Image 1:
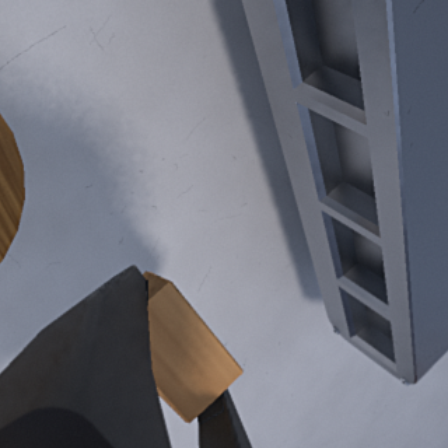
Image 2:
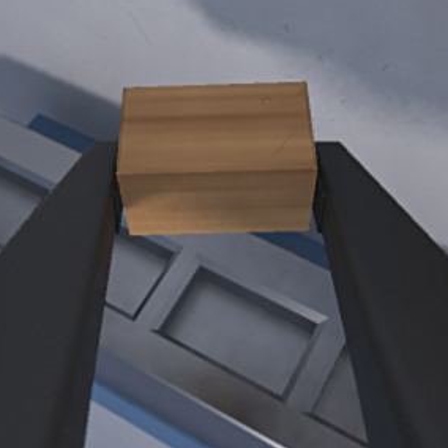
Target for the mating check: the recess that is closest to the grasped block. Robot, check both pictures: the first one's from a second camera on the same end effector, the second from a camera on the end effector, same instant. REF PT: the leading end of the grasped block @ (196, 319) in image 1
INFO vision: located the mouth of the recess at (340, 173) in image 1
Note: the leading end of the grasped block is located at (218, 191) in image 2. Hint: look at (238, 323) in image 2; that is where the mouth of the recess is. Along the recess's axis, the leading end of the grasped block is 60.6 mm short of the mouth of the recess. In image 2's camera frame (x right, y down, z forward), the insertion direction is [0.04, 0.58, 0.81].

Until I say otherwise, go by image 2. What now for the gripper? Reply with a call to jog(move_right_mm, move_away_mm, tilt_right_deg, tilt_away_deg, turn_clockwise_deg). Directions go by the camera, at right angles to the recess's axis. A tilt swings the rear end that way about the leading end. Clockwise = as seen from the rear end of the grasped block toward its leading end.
jog(4.6, -2.2, 1, -1, 30)
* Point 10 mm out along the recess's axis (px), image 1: (316, 195)
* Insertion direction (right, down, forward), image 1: [0.72, -0.67, 0.18]
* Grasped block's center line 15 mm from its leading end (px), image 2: (216, 146)
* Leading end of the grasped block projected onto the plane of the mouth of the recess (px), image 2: (221, 315)
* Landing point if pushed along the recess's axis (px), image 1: (343, 185)
